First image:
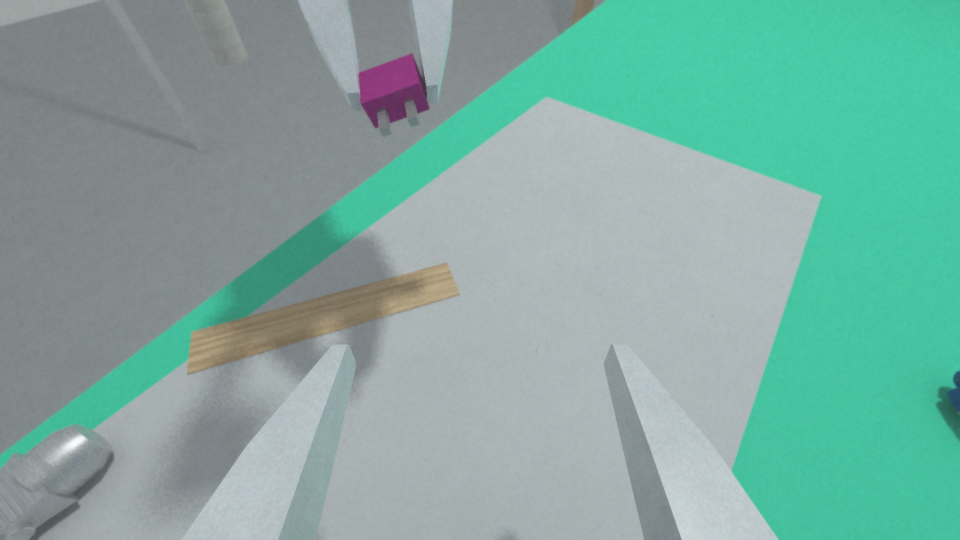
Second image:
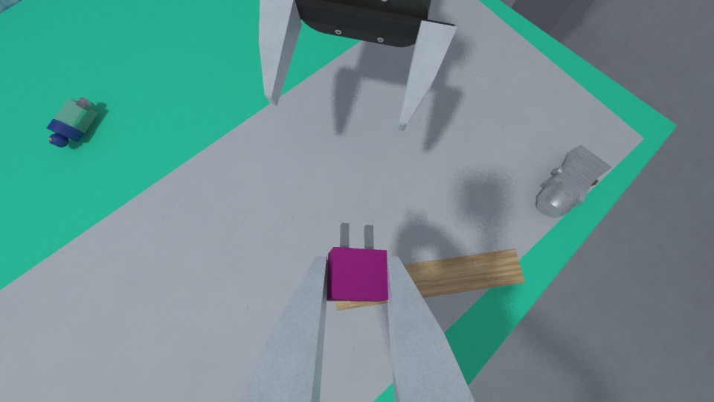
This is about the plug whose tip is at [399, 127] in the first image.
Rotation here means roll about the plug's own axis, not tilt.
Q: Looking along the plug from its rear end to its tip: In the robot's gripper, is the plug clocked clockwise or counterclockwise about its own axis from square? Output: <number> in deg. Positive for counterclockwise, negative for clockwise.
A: -15

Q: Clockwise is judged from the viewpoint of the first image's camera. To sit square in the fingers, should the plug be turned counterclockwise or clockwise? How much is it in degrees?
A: Clockwise, 15 degrees

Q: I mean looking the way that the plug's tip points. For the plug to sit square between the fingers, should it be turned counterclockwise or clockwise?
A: Counterclockwise

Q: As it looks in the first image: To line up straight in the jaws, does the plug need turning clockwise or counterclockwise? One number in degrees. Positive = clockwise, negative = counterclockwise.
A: 15
